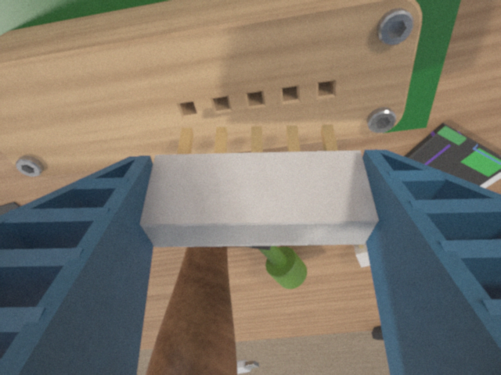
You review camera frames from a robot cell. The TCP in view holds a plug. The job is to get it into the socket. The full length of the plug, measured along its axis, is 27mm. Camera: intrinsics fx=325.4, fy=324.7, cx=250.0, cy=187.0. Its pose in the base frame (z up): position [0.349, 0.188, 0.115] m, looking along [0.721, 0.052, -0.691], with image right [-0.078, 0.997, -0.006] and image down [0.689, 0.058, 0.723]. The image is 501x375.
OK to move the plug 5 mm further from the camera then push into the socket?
No. That move goes the wrong way. Swing the plug's tail end 9 degrees nearer to the camera, pivoting on its leading end. Roll it 8 degrees anticlockwise, as seen from its tail end. Move the plug 5 mm nearer to the camera. Then slide it straight in.

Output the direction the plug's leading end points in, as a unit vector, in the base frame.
[-0.15, -0.02, -0.99]

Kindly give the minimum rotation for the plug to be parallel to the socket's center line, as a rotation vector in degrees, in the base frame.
[1, -9, 0]

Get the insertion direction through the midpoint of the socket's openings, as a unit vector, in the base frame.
[0.00, 0.00, -1.00]

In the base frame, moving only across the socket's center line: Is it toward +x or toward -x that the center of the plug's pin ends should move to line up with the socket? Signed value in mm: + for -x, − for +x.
+5
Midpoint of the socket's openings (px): (255, 100)
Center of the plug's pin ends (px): (256, 129)
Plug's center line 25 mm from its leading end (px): (258, 225)
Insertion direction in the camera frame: [0.01, -0.72, 0.69]
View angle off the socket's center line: 31 degrees
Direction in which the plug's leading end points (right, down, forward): [0.00, -0.82, 0.58]
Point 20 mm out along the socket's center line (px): (255, 157)
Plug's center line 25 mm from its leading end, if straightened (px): (257, 214)
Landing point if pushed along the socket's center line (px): (256, 118)
